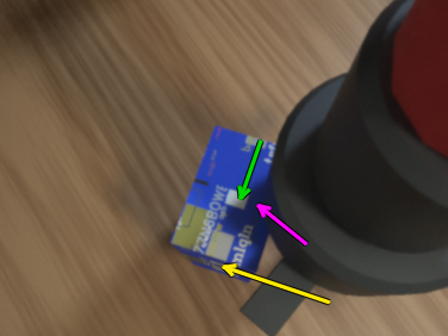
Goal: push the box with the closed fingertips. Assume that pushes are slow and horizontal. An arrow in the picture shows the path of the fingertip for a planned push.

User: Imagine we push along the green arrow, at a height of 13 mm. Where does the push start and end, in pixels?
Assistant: From [260, 141] to [241, 197]

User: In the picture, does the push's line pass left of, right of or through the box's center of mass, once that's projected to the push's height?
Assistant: Through it

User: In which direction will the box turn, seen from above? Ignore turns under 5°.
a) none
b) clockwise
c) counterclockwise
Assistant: a
